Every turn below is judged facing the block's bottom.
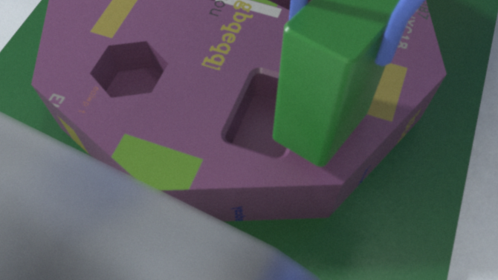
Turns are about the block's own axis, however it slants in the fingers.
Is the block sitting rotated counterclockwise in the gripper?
Yes
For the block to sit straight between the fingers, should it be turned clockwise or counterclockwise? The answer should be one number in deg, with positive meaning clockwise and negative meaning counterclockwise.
8.8
